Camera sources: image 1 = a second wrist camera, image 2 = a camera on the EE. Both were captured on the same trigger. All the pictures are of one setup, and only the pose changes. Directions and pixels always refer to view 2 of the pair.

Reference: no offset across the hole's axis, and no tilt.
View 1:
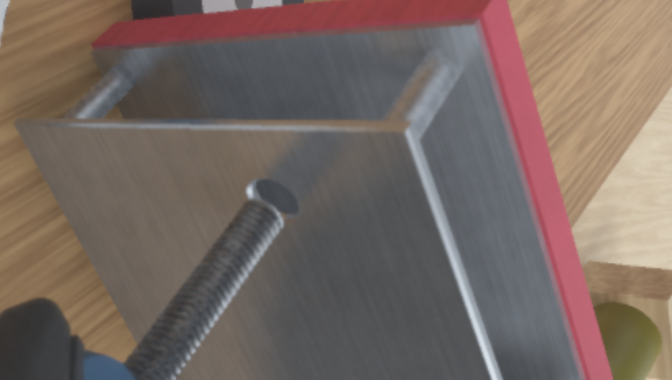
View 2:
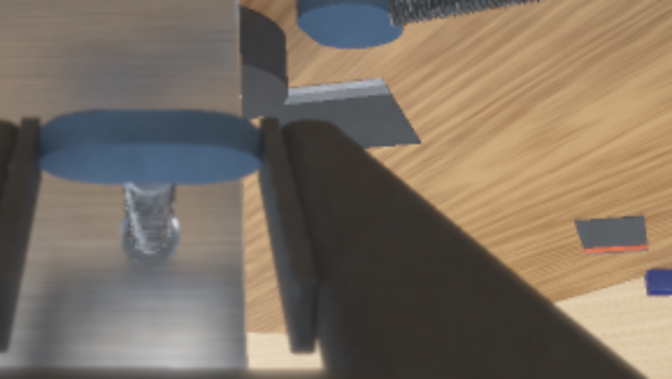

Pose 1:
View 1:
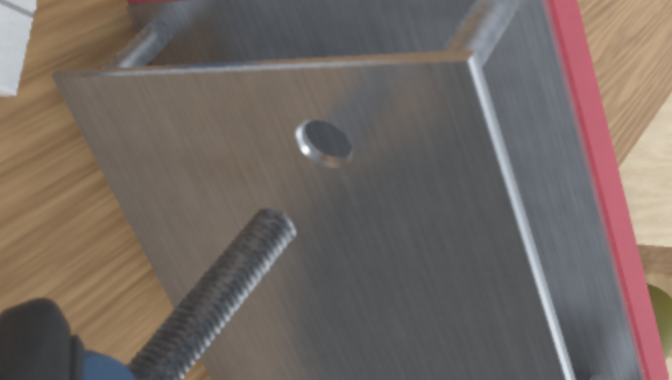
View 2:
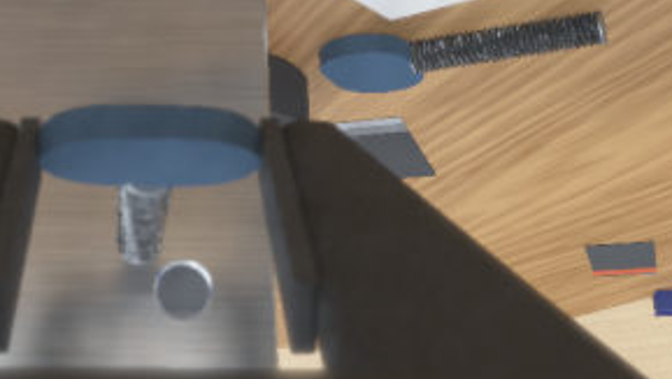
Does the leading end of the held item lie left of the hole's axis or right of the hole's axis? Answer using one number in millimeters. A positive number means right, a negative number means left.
-5.9
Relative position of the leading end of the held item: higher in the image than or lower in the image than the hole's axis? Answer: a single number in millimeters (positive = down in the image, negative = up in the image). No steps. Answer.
-4.4
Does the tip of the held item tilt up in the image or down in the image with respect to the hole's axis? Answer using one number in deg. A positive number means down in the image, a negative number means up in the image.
2
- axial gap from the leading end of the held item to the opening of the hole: 9.9 mm
